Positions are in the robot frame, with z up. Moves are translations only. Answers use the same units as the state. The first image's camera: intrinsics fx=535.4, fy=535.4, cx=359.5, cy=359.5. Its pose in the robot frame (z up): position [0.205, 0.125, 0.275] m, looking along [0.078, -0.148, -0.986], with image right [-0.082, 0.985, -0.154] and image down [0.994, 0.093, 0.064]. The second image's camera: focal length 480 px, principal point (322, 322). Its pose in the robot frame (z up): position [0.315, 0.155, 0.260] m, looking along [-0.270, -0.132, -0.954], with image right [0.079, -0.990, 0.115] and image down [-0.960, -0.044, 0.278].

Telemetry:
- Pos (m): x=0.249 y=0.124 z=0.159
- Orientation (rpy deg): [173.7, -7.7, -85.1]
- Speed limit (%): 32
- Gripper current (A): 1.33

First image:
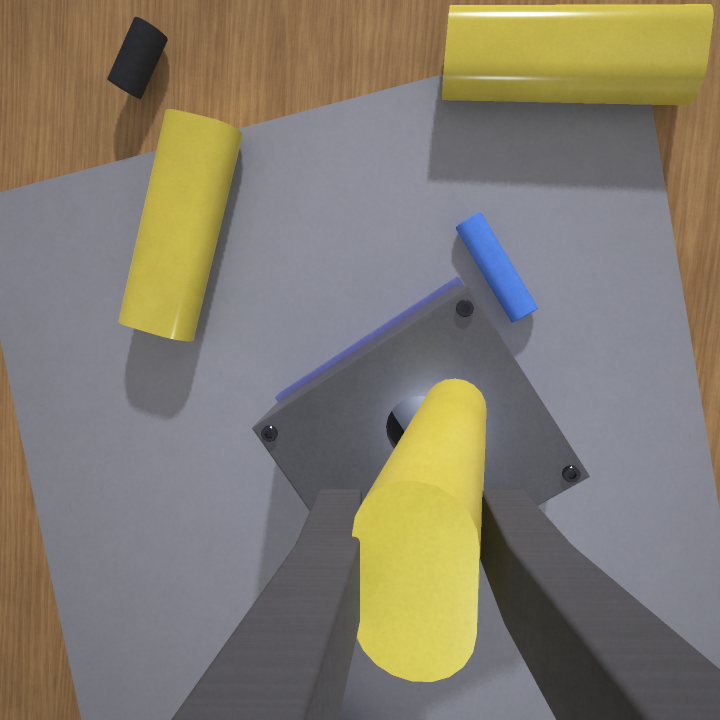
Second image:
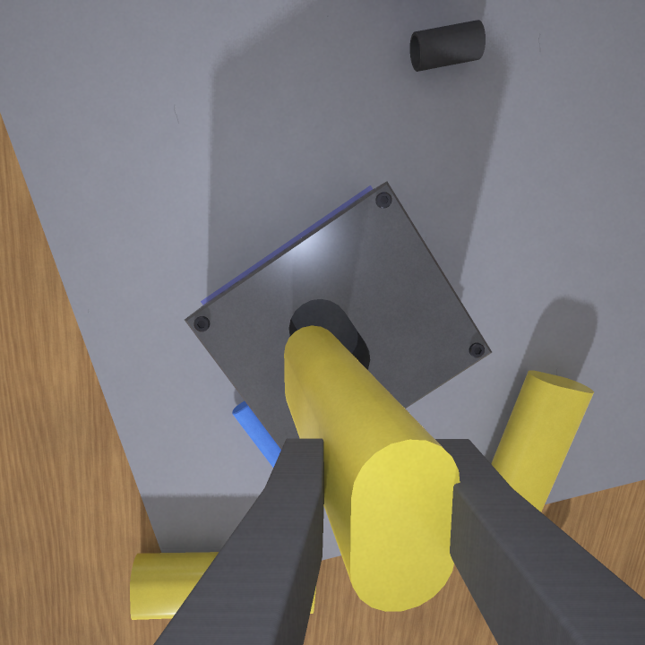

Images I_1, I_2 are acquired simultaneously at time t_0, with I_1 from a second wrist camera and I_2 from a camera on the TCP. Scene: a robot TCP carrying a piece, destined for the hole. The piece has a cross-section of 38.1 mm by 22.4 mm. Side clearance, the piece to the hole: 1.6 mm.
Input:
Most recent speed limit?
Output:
32%
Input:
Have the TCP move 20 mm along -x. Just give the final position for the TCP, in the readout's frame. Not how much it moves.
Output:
x=0.229 y=0.124 z=0.159
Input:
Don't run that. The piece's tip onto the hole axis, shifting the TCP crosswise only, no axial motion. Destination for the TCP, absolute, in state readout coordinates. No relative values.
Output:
x=0.259 y=0.117 z=0.159
